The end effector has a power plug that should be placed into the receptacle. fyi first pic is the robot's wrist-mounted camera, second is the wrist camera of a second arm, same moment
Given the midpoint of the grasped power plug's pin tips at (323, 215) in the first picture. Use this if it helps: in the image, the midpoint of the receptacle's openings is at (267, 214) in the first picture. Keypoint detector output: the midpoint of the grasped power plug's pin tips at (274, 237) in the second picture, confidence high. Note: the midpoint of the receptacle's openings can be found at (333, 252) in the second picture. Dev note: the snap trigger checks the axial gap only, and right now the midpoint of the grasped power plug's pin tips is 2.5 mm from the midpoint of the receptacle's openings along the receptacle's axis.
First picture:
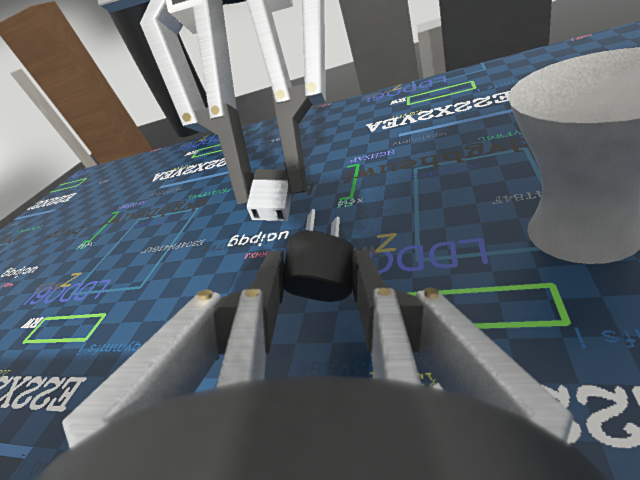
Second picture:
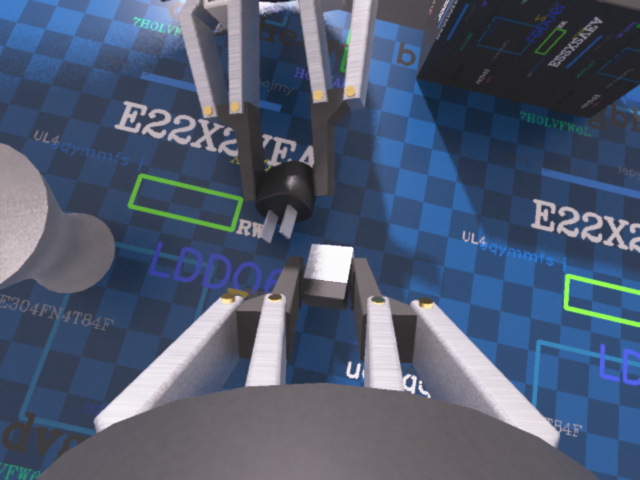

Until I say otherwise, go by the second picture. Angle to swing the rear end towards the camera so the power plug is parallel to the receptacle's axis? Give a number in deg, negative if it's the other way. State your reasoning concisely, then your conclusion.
Tip at (274, 237)
30 mm back along its center line: (289, 190)
If it were straight, that would be at (289, 190)
The difference has a component of 0.0 px away from the camera
At about 1.19 px/mm, that's 0.0 / 1.19 = 0.0 mm
Its rear end leans asin(0.0 / 30) = 0° that way
Answer: 0
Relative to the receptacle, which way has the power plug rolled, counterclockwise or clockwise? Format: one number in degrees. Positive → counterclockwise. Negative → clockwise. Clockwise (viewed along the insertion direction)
-26
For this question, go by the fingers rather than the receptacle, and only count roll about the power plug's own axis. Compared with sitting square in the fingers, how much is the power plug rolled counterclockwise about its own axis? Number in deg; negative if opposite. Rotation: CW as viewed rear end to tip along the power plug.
-22
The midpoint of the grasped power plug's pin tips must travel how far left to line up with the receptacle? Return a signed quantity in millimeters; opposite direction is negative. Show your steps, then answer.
Tip at (274, 237), receptacle at (333, 252)
Gap along the axis ≈ 2.5 mm
Pushed straight in, it lands at (273, 242)
Its miss has a component of 61.0 px left
Scale that way ≈ 2.13 px/mm
Offset = 61.0 / 2.13 = 28.6 mm
Answer: -28.6
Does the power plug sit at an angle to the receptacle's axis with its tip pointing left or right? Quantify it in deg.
0°
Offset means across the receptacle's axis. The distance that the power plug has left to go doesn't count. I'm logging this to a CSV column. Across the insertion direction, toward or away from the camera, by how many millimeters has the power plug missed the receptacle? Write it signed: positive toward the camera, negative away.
-5.5
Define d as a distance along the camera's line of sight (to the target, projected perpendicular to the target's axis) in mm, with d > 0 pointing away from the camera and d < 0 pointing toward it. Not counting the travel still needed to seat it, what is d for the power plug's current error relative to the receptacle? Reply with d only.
5.5
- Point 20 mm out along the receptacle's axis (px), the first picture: (260, 248)
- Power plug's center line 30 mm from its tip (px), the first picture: (318, 271)
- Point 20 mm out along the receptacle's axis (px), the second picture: (340, 217)
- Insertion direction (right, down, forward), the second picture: [-0.20, 0.83, -0.52]
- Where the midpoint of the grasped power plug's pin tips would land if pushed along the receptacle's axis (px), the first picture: (324, 211)
